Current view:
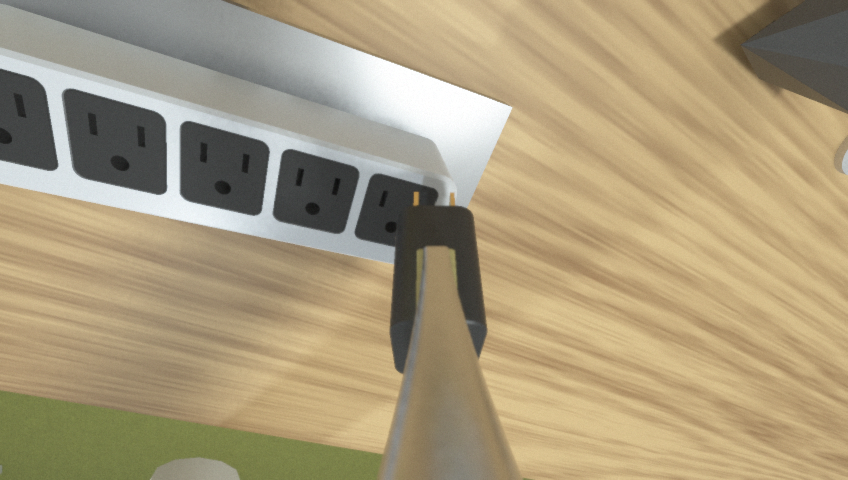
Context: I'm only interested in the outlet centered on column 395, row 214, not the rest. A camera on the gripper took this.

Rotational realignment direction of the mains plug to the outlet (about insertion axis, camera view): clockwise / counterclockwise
clockwise
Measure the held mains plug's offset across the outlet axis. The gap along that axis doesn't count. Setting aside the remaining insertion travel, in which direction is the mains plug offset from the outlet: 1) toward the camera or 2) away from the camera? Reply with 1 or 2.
1
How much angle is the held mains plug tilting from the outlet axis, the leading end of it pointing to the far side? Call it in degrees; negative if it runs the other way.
-16
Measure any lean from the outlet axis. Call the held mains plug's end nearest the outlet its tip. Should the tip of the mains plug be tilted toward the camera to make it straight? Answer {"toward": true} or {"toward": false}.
{"toward": false}
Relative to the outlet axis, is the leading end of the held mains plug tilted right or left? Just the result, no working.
right
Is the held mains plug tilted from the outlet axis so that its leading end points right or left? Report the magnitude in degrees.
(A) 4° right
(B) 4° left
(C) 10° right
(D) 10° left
C
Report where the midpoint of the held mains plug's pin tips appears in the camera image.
(433, 208)
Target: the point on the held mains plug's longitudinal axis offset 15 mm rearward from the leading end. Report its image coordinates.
(434, 239)
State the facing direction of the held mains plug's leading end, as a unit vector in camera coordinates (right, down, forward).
[0.00, -0.77, 0.64]
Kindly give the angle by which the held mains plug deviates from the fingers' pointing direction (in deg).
0°
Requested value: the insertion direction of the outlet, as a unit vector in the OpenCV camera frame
[-0.12, -0.54, 0.83]
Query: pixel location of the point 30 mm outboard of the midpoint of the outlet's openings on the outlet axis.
(401, 260)
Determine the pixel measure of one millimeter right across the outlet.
2.6
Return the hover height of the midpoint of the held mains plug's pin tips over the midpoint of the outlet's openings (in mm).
4.7 mm
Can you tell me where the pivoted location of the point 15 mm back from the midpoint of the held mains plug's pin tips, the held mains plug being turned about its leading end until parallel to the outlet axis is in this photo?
(440, 228)
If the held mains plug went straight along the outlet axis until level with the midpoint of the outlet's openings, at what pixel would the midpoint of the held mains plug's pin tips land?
(431, 202)
